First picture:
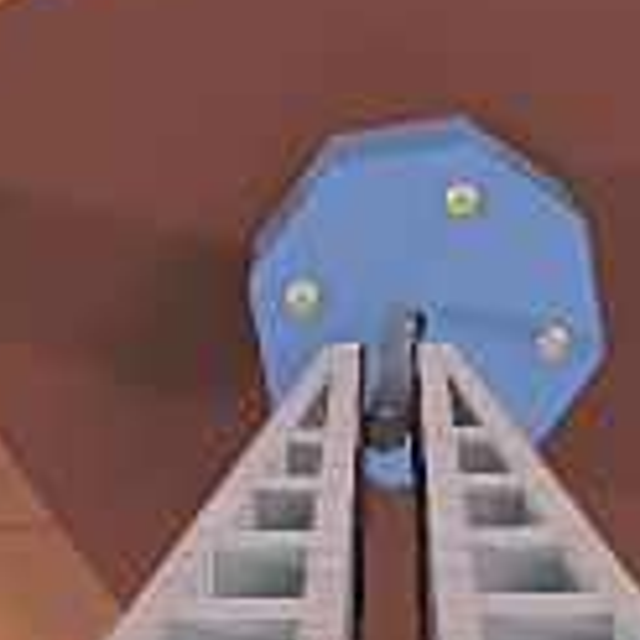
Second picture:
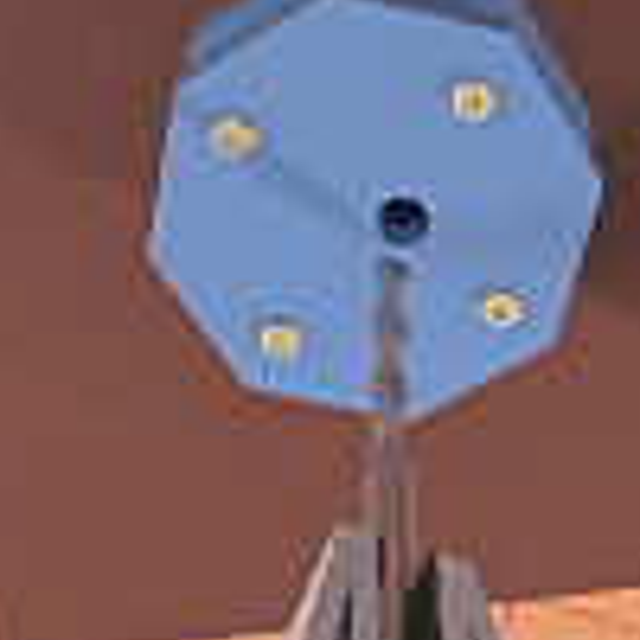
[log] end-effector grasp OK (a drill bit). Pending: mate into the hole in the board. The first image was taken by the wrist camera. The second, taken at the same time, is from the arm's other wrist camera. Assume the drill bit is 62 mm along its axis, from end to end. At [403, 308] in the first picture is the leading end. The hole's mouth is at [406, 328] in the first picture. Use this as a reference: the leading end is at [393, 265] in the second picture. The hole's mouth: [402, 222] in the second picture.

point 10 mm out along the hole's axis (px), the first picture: [409, 353]
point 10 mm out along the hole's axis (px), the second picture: [401, 261]
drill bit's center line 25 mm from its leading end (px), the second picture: [390, 403]
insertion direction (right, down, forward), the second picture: [0.02, -0.60, 0.80]
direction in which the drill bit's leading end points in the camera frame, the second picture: [0.01, -0.70, 0.71]
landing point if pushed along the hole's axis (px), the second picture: [393, 254]
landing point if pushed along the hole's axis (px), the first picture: [402, 301]
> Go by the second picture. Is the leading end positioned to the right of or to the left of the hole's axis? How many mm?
1 mm left
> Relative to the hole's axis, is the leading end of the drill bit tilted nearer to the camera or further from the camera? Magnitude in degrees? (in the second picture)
8° nearer
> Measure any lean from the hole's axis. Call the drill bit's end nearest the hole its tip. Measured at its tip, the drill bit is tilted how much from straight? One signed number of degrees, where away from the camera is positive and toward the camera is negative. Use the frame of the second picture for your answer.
-8°
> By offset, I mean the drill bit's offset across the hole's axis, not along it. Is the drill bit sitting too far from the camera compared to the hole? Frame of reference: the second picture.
Yes
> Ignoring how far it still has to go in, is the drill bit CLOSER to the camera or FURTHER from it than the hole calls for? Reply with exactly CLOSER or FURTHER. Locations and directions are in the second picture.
FURTHER
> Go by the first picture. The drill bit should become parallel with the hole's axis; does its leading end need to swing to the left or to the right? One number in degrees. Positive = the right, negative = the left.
-3
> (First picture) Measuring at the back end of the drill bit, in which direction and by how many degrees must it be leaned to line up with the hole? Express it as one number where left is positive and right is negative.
-3°
